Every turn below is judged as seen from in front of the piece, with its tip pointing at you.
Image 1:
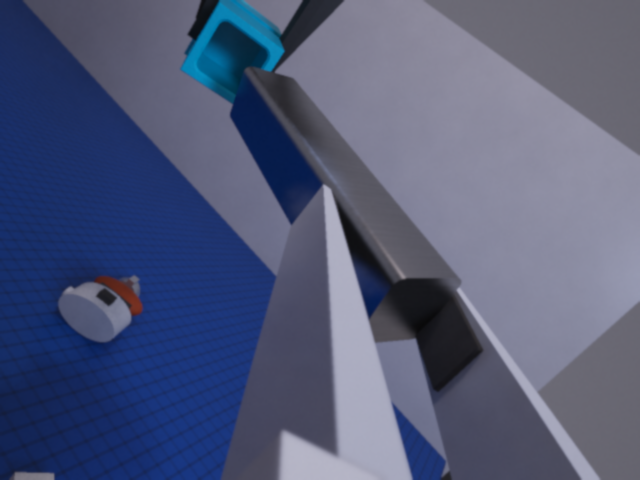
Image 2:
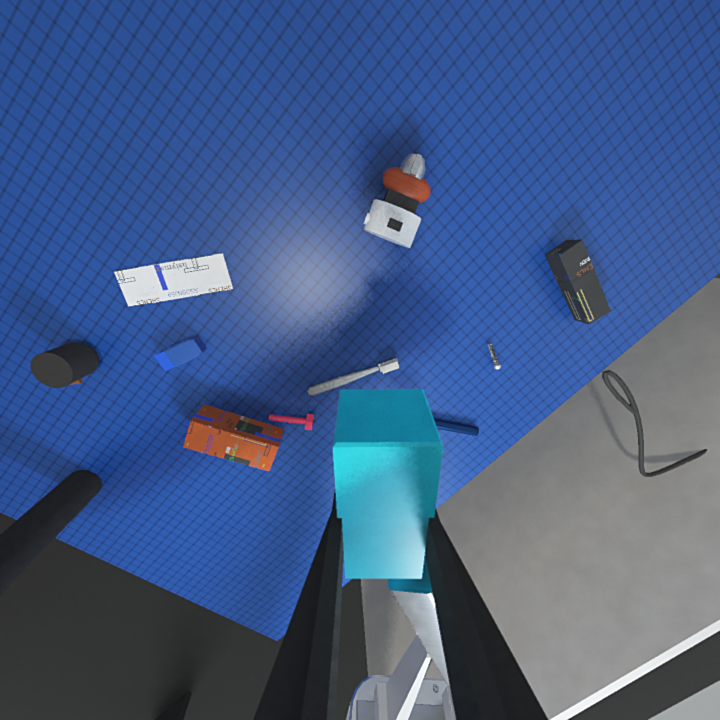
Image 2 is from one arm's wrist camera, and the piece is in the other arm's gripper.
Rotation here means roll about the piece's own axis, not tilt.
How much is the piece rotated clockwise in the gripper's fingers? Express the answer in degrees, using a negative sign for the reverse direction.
15
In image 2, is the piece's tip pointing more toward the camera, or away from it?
toward
